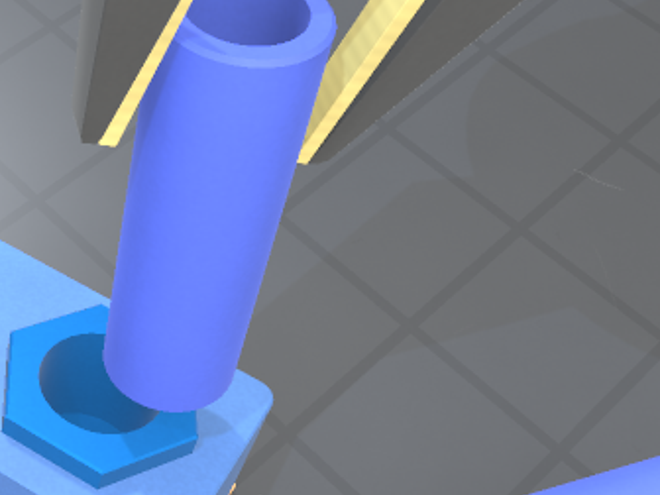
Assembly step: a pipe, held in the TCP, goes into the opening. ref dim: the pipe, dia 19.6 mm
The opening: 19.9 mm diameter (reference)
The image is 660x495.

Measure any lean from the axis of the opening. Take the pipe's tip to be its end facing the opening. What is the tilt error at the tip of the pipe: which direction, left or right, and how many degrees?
Right, 5°
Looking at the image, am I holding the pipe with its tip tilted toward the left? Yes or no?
No
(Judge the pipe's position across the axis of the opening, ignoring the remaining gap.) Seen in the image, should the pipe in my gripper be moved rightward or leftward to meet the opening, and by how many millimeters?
Leftward, 8.5 mm
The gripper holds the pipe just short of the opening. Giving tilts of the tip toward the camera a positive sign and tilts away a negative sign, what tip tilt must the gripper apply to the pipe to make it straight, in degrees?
+3°
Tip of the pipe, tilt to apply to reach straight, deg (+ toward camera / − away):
3°
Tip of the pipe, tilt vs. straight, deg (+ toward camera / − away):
-3°
